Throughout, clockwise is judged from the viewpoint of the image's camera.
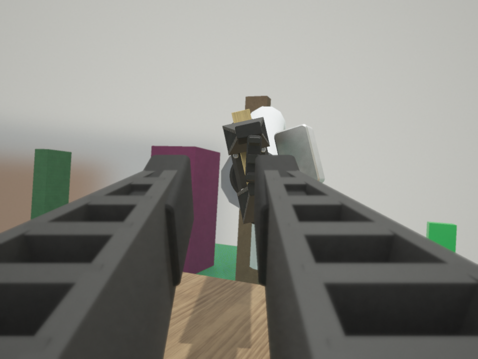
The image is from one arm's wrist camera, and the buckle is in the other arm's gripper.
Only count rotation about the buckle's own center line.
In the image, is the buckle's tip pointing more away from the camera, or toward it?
Toward
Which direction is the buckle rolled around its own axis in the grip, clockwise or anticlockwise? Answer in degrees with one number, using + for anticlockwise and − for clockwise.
-16
